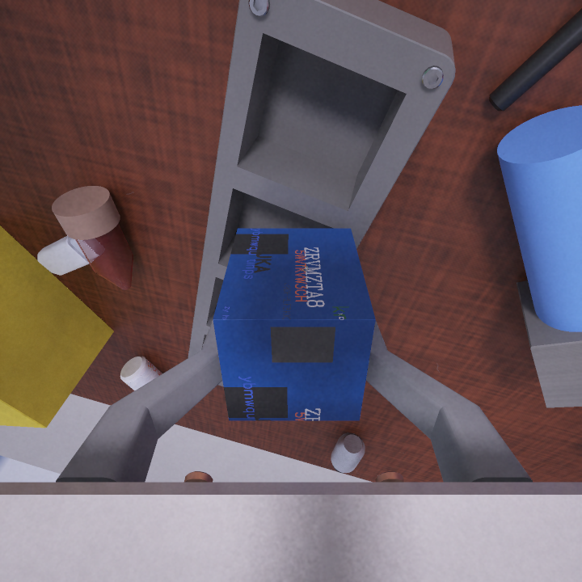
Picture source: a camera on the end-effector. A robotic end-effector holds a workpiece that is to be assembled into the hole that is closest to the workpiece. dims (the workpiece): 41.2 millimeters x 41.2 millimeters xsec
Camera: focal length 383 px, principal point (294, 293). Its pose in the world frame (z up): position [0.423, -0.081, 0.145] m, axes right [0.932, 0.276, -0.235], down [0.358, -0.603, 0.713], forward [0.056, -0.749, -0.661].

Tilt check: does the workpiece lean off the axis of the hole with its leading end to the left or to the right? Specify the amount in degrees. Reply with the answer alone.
9° left

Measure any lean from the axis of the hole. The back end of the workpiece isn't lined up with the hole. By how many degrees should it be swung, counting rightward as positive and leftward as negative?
-9°

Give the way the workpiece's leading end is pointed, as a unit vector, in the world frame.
[-0.16, -0.26, -0.95]

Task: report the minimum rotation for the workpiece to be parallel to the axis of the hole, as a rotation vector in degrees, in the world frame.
[15, -9, 0]

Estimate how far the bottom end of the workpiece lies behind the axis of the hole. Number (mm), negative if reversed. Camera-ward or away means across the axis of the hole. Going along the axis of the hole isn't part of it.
0

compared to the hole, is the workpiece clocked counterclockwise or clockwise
counterclockwise

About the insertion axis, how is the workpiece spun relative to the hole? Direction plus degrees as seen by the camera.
CCW 18°

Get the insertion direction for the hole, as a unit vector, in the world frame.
[0.00, 0.00, -1.00]

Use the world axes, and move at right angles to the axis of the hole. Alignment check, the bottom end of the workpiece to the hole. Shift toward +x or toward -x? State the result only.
-x

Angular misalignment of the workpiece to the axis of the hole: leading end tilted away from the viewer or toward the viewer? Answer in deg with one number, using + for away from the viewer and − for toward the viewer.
15

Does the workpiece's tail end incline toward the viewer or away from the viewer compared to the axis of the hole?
Toward

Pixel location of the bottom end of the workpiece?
(294, 275)

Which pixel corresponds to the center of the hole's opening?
(272, 248)

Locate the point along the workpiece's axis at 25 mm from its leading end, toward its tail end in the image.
(294, 315)

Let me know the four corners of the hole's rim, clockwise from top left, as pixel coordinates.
(232, 188), (338, 230), (305, 297), (218, 263)

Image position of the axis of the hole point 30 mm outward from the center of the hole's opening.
(250, 301)

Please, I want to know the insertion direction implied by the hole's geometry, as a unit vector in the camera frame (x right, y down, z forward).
[0.23, -0.71, 0.66]

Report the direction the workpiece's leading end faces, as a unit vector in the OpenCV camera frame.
[0.00, -0.58, 0.81]

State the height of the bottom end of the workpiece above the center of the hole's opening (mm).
10

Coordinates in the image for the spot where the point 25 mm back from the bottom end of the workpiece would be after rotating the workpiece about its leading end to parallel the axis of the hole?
(277, 324)

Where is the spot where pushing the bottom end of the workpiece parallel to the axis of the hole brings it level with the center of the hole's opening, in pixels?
(299, 259)

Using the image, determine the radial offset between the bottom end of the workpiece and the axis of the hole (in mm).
12

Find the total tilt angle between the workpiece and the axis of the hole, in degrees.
18
